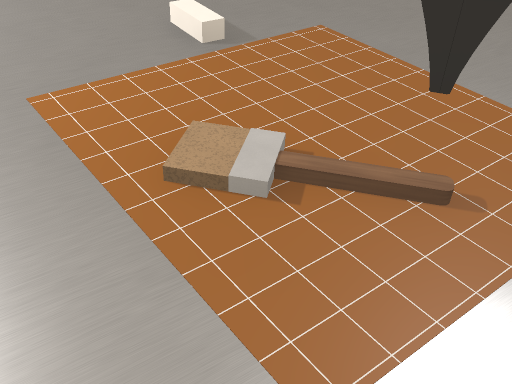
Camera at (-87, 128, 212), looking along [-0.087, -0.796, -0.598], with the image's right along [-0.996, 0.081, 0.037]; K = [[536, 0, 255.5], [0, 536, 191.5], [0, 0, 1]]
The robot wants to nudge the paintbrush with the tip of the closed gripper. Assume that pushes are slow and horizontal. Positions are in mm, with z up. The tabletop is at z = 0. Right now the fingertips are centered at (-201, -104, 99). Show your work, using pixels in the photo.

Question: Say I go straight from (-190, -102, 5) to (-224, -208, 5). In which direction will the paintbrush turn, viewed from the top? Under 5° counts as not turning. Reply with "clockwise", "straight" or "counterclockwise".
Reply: Center of mass: (273, 163)
Path: (385, 234) to (389, 140)
Looking along the push, its line passes 78 mm right of the center of mass.
Pushing on the right turns it counterclockwise.
Answer: counterclockwise
